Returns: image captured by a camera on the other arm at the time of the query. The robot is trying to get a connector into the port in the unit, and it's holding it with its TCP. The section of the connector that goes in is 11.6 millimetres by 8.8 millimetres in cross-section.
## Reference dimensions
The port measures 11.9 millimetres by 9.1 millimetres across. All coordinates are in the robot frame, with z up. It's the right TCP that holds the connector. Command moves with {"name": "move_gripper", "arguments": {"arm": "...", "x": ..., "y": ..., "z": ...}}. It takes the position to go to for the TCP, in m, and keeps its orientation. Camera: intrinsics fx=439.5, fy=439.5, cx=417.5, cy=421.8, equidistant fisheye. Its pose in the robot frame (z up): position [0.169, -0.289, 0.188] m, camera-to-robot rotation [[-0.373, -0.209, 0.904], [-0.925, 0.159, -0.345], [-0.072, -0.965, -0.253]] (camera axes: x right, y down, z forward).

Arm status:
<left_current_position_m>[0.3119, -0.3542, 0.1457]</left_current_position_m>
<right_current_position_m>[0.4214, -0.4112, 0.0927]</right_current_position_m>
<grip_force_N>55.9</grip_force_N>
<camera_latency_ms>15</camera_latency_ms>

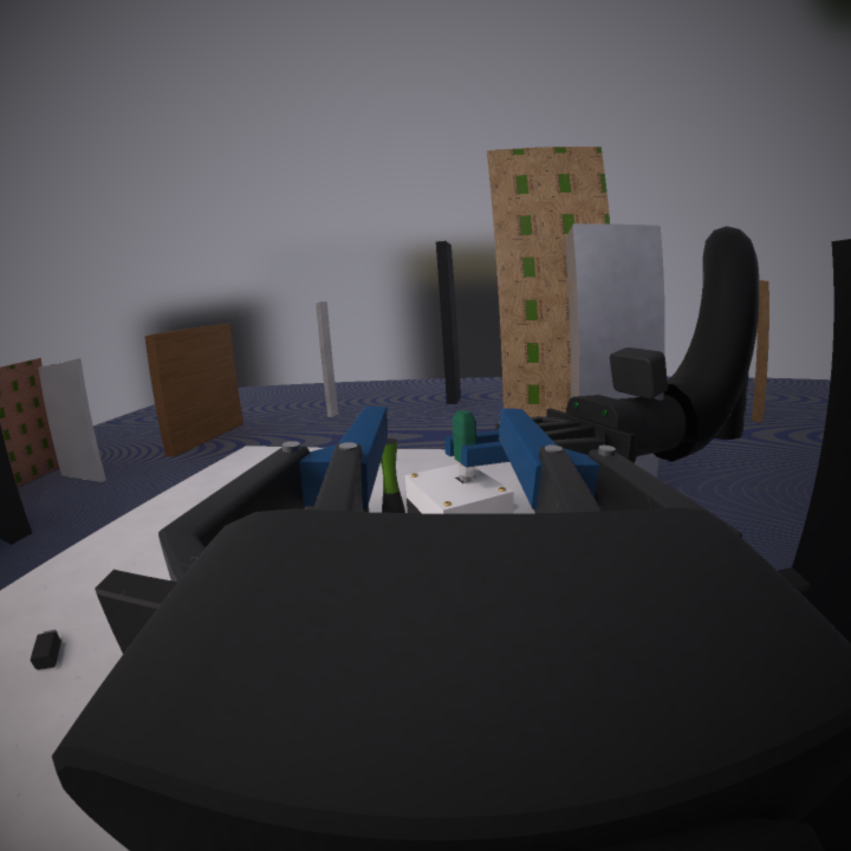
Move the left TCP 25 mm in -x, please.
{"name": "move_gripper", "arguments": {"arm": "left", "x": 0.2869, "y": -0.3542, "z": 0.1457}}
